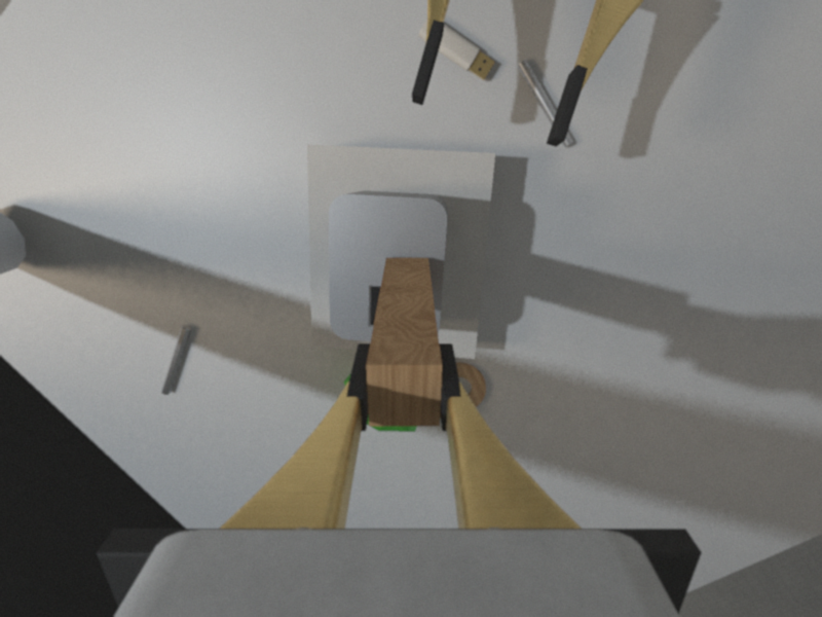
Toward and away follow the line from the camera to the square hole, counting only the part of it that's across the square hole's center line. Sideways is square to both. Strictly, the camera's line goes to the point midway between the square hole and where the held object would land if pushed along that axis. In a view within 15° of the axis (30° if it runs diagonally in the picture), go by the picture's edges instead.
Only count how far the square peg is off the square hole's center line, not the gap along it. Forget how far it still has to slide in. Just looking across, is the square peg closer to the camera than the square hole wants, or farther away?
closer

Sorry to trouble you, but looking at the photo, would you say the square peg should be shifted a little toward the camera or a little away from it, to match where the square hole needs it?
away

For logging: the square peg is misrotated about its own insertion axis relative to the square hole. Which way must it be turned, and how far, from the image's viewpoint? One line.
clockwise 2 degrees

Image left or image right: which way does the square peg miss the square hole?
Image right

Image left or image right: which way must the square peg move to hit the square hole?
Image left

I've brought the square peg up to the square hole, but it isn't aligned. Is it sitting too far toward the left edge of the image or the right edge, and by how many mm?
The right edge, 2 mm

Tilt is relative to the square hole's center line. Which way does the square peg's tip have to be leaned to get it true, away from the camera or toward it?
Away

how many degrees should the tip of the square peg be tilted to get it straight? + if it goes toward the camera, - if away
-3°

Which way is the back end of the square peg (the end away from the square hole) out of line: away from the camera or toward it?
Away from the camera

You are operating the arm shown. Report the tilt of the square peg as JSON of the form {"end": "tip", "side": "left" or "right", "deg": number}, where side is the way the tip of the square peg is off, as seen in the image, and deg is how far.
{"end": "tip", "side": "left", "deg": 7}

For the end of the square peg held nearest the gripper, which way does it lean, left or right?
right

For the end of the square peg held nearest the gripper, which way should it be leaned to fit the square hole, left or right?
left
